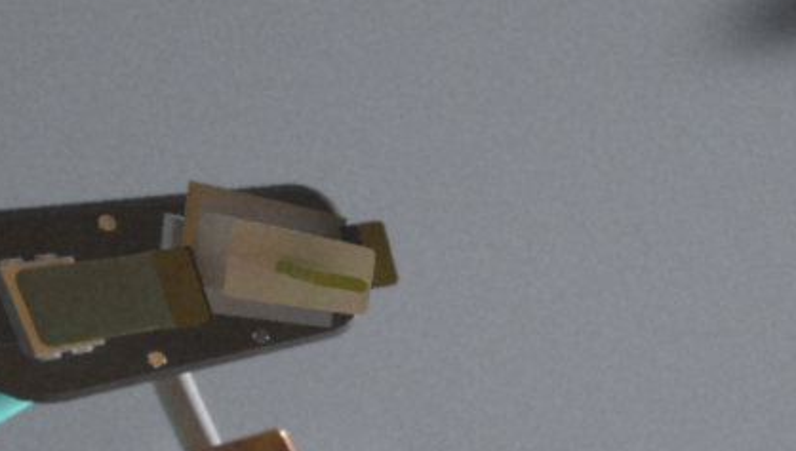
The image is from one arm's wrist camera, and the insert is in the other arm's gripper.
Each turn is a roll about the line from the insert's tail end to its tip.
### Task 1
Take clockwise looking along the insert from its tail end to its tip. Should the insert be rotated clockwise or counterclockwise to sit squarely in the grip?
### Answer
clockwise
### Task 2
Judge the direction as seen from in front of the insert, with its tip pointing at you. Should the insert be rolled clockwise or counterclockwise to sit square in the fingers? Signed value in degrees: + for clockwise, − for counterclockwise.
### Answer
-20
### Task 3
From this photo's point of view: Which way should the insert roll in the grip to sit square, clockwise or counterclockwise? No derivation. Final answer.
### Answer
counterclockwise
